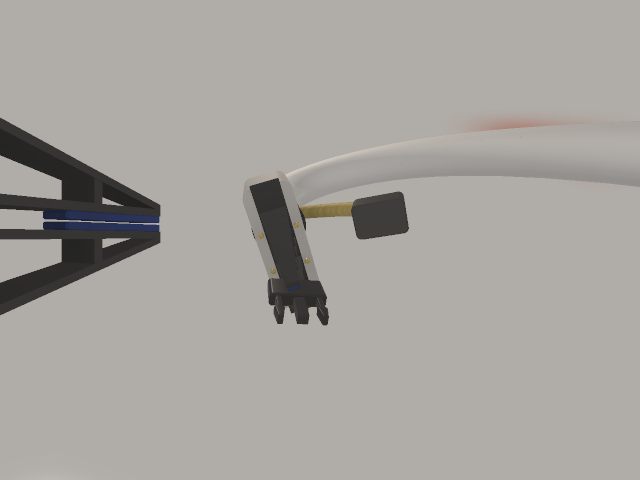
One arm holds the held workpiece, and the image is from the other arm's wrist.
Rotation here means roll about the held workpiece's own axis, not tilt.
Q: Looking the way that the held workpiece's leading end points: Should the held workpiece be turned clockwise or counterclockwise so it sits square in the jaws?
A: clockwise

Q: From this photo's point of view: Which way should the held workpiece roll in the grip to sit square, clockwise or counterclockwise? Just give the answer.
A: counterclockwise

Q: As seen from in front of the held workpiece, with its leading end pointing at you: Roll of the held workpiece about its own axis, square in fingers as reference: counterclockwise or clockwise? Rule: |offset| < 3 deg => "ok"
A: clockwise

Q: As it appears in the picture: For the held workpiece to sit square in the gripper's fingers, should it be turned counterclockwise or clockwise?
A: counterclockwise
